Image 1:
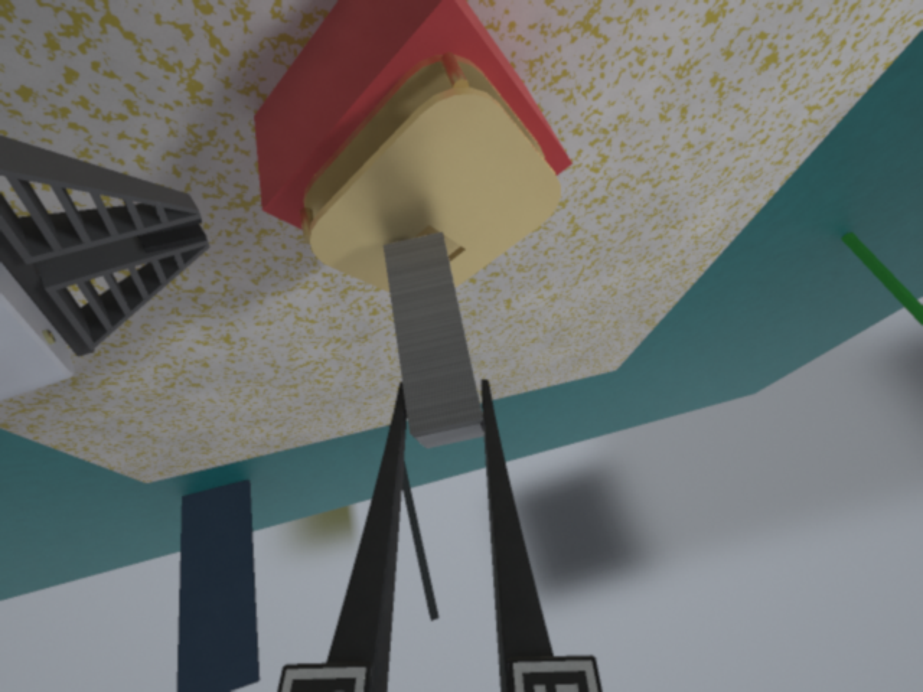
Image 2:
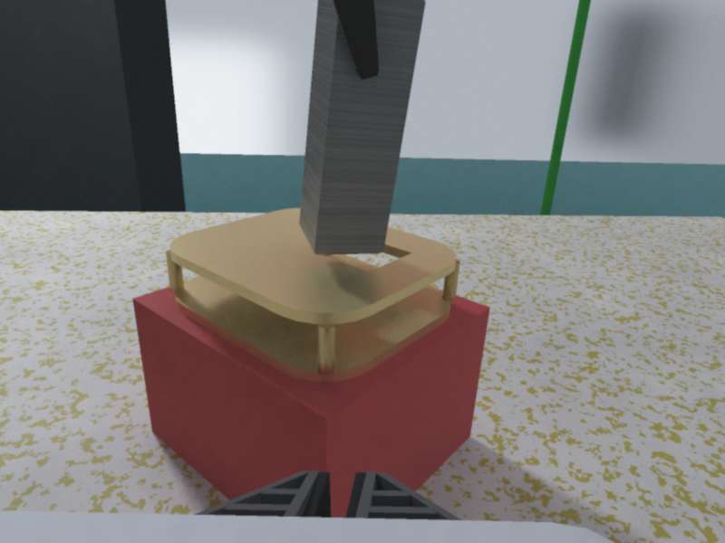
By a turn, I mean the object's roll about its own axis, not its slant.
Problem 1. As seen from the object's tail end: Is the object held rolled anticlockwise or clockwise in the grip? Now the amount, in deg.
6° anticlockwise
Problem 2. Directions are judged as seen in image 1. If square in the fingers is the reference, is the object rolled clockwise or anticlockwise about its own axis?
Anticlockwise
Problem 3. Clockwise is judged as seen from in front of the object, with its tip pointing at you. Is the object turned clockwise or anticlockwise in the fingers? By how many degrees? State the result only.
6° clockwise
